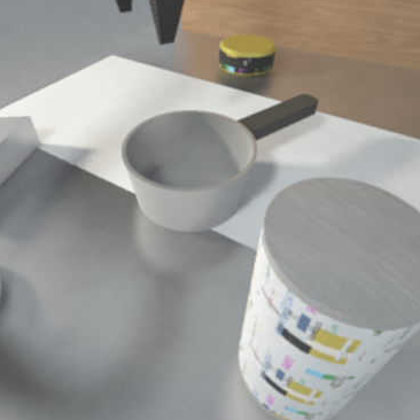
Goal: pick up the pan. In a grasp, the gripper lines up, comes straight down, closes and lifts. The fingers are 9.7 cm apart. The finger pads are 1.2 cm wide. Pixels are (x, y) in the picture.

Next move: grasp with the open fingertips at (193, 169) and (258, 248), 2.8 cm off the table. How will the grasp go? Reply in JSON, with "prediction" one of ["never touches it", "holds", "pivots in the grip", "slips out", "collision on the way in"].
{"prediction": "holds"}
